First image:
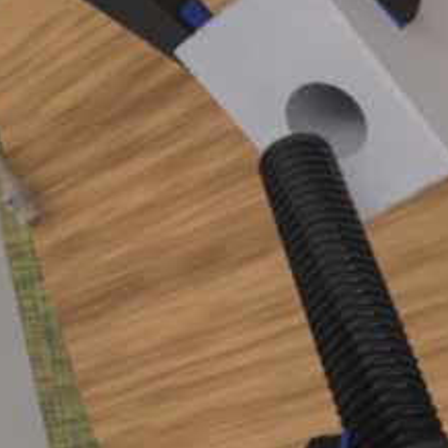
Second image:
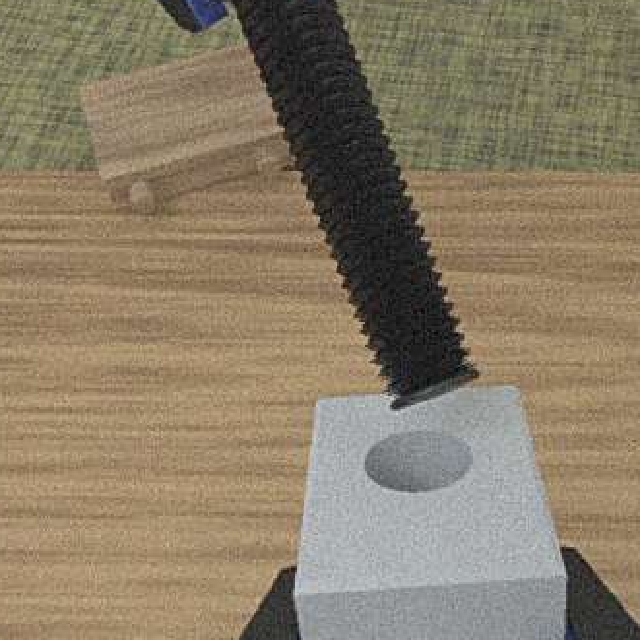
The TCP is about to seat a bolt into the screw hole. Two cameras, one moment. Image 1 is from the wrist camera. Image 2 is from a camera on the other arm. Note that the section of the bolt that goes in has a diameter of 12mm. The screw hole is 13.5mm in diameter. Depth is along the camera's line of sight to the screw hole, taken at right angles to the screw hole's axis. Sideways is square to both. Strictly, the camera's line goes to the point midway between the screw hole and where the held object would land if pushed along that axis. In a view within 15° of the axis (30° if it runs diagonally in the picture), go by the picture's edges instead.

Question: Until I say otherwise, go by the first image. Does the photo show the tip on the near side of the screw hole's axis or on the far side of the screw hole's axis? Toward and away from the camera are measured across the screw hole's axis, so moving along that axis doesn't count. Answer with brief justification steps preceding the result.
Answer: The first image: tip at x=295, y=160, screw hole at x=326, y=122
The second image: tip at x=436, y=394, screw hole at x=418, y=459
Let g be the gap along the axis, d the offset away from the first image's camera, and s the offset to the right in the first image
s ≈ -0.2 mm
In the first image it looks 7.4 mm out along the axis: 0.59 g + 0.81 d = 7.4
In the second image it looks 7.6 mm out along the axis: 0.83 g + 0.16 d + 0.54 s = 7.6
Solving: g = 8.8 mm, d = 2.8 mm
Answer: Far side
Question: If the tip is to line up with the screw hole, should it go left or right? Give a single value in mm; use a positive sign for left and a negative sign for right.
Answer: -0.2
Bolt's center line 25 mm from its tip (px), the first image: x=340, y=284
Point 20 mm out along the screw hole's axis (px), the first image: x=276, y=189
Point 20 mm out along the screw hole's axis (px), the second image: x=407, y=311
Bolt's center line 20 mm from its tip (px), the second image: x=375, y=237
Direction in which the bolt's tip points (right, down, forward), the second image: [0.36, 0.93, -0.01]
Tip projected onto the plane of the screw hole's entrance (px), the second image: x=440, y=455
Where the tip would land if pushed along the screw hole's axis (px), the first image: x=316, y=132
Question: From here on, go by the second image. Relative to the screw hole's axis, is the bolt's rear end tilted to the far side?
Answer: Yes
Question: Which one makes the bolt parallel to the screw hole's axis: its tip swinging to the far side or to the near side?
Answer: Far side
